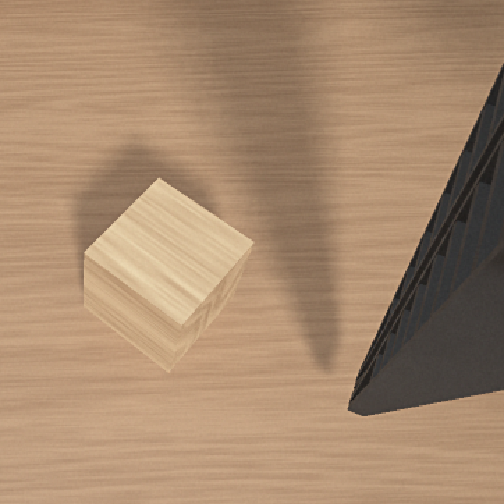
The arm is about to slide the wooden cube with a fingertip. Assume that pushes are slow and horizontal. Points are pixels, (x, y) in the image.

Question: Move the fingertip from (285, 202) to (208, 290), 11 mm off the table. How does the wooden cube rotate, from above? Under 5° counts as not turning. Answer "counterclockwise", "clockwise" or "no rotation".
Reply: clockwise
